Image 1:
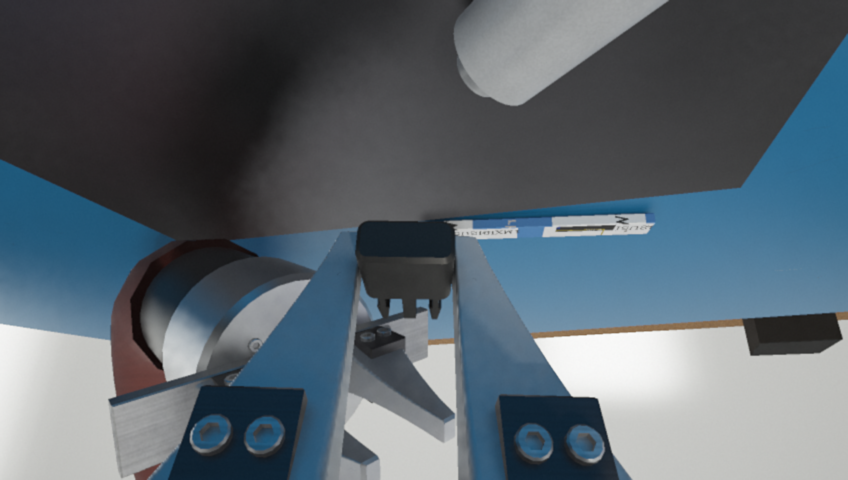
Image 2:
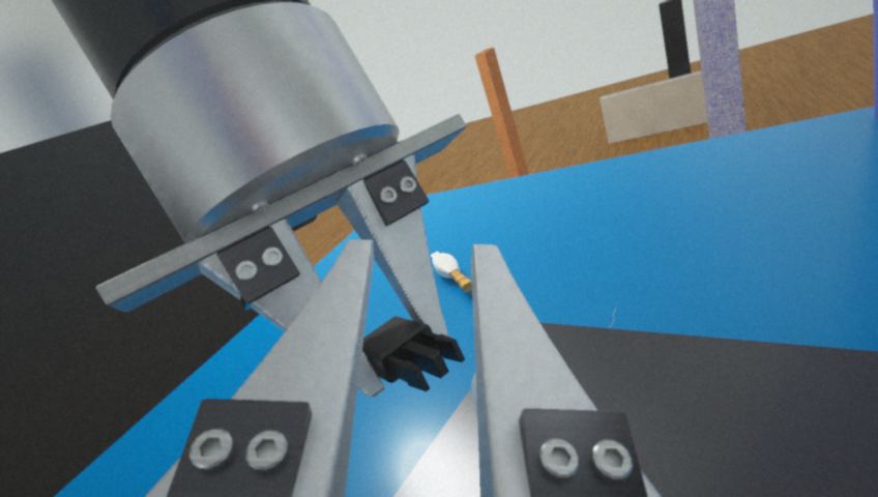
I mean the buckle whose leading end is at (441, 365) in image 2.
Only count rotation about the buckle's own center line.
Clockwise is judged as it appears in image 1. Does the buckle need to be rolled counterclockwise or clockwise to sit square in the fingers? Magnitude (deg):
0°
